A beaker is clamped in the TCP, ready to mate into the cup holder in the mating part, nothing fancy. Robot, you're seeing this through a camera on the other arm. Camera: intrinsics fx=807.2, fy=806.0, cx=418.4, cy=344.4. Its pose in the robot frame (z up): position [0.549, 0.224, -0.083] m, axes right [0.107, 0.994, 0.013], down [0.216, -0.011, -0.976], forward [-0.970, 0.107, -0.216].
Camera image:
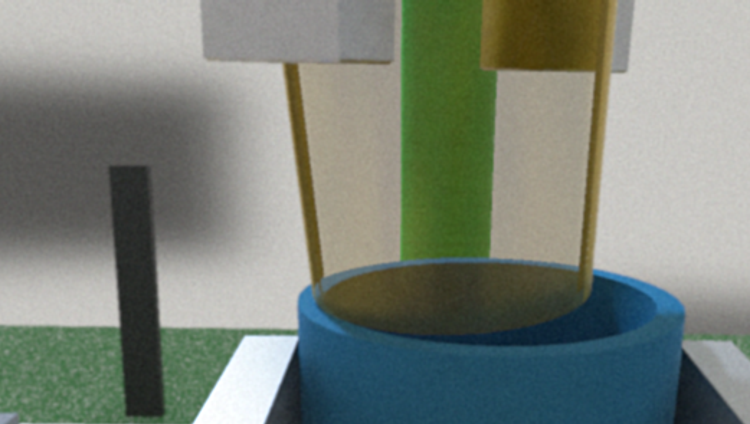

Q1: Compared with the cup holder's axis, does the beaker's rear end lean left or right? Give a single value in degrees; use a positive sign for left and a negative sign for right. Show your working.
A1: Leading end at [451, 284]
30 mm back along its center line: [446, 73]
If it were straight, that would be at [455, 72]
The difference has a component of 8.6 px left
At about 7.31 px/mm, that's 8.6 / 7.31 = 1.2 mm
Its rear end leans asin(1.2 / 30) = 2° that way, so its leading end points right
So: 2
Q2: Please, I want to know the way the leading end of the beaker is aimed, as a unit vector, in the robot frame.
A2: [-0.17, 0.07, -0.98]
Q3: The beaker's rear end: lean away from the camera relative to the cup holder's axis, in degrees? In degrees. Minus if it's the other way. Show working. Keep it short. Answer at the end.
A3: If it were straight, the beaker would be seen about 76° from end-on
It's seen about 72° from end-on
Its rear end leans 76 - 72 = 4° towards the camera, so its leading end points away from the camera
So: -4
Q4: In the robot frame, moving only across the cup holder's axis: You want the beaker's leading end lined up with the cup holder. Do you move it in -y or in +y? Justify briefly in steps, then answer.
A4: Move right ≈ 5.6 mm, along [0.17, 0.99, 0.00]
Move away from the camera ≈ 1.3 mm, along [-0.98, 0.17, 0.09]
y: 5.6 × 0.99 + 1.3 × 0.17 = 5.8 mm
So: +y
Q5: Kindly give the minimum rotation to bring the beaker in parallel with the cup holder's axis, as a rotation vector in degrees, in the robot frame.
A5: [-3, -4, 0]
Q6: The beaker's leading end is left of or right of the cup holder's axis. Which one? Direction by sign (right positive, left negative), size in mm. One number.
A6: -5.6
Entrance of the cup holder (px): [487, 296]
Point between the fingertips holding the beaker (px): [446, 68]
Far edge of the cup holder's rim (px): [485, 262]
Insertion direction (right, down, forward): [-0.01, 0.95, 0.31]
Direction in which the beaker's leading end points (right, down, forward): [0.04, 0.92, 0.38]
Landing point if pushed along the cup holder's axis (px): [450, 297]
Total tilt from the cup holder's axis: 5°
